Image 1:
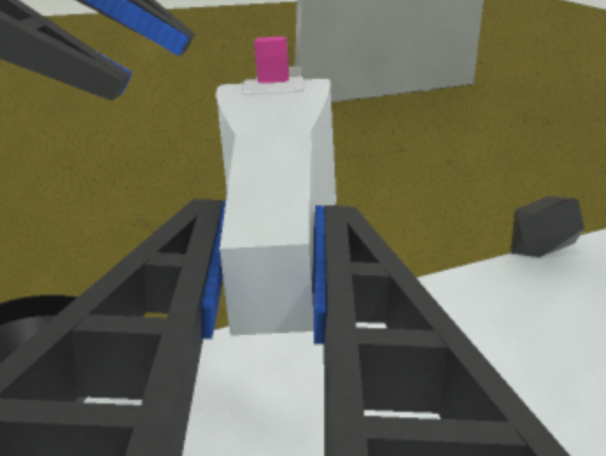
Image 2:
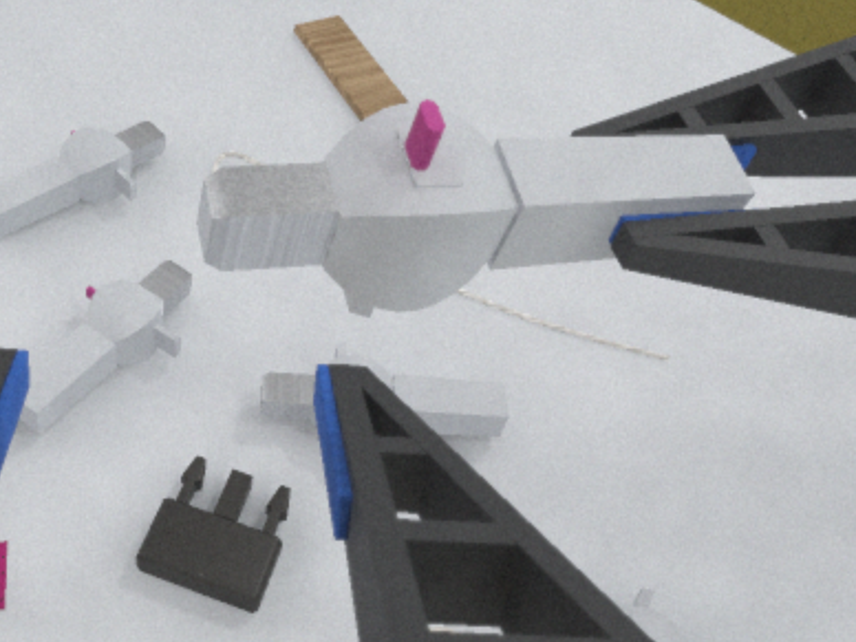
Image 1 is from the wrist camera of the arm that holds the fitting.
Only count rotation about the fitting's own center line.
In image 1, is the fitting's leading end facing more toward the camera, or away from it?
Away
